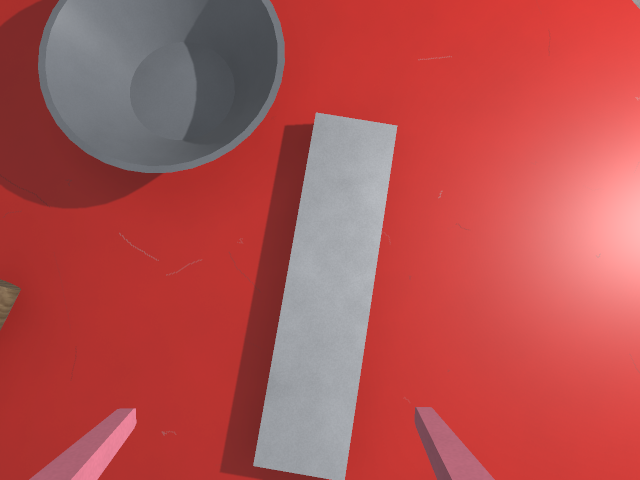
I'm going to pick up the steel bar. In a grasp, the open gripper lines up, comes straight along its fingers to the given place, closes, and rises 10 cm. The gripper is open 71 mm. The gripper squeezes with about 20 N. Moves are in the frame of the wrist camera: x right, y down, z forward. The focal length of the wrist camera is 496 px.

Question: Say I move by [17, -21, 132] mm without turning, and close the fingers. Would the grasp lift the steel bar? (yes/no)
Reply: yes
